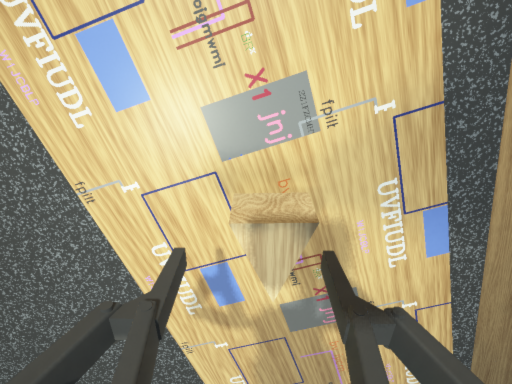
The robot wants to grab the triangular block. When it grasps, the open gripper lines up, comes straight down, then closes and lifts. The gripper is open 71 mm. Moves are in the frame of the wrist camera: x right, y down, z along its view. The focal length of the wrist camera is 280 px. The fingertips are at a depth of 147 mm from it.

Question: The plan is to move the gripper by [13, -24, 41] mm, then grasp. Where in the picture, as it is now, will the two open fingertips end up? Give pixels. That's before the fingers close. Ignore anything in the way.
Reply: [221, 206] and [326, 208]

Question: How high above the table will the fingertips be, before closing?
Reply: 22 mm

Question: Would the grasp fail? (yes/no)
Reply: no
